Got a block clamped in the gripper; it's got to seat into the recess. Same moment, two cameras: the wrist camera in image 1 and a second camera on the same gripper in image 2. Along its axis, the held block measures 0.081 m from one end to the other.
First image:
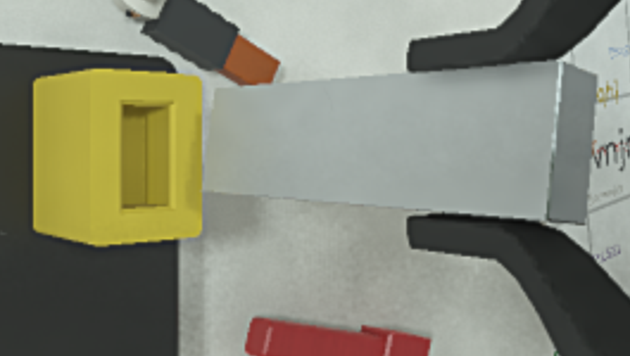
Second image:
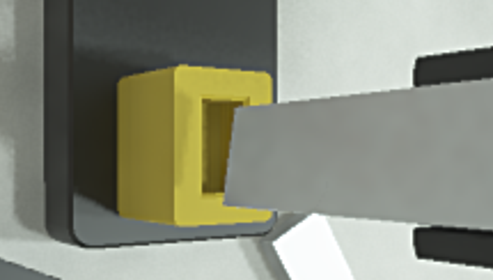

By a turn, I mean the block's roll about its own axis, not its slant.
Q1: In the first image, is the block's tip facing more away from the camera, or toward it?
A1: Away
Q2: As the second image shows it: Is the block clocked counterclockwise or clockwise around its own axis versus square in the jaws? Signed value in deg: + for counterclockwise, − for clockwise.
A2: -8
